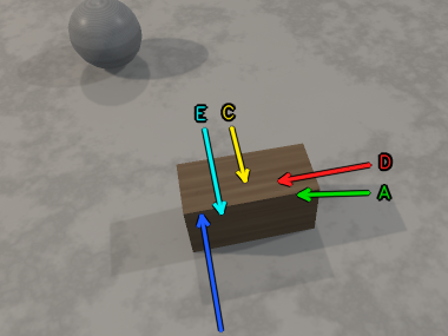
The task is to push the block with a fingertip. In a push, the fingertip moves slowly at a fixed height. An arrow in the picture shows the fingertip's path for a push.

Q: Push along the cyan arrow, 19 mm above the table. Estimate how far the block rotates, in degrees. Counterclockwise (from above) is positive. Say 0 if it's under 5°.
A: 56
